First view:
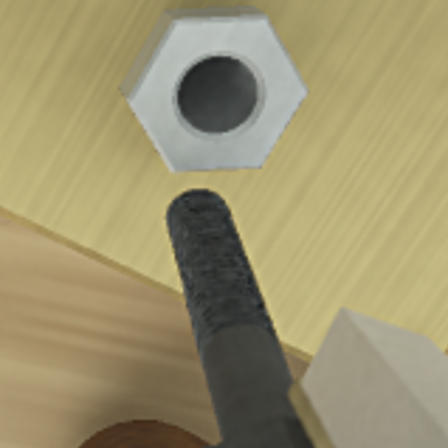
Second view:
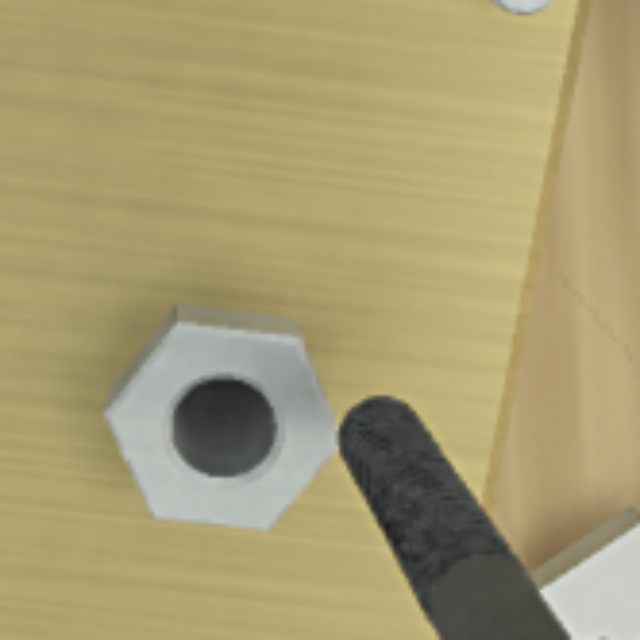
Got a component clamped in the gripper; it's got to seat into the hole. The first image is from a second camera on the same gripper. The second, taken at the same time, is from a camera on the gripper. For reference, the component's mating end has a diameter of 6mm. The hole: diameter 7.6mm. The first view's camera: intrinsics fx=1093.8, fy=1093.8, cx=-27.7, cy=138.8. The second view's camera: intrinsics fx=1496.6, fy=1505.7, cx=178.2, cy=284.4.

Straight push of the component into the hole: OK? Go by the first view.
Not yet. Swing the component's back end 4 deg right and 6 deg up in the image, pivoting on its tip. Move the component 2.3 mm right and 10.2 mm up in the image. Then guide it straight in.
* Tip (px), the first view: (197, 215)
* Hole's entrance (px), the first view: (219, 96)
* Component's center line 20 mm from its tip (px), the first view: (235, 337)
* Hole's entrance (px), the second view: (223, 431)
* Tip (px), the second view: (378, 434)
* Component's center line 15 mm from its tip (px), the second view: (440, 535)
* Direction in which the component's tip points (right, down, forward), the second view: [-0.11, -0.30, 0.95]
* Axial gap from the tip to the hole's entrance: 4.1 mm
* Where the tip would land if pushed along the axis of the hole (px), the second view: (371, 413)
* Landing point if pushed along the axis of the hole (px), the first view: (188, 199)
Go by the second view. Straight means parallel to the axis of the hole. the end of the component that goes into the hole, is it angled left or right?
left
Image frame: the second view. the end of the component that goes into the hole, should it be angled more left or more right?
right
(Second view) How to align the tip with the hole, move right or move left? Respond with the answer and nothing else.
Left
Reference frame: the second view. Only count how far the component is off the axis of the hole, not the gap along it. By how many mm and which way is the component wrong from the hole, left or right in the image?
10.4 mm right
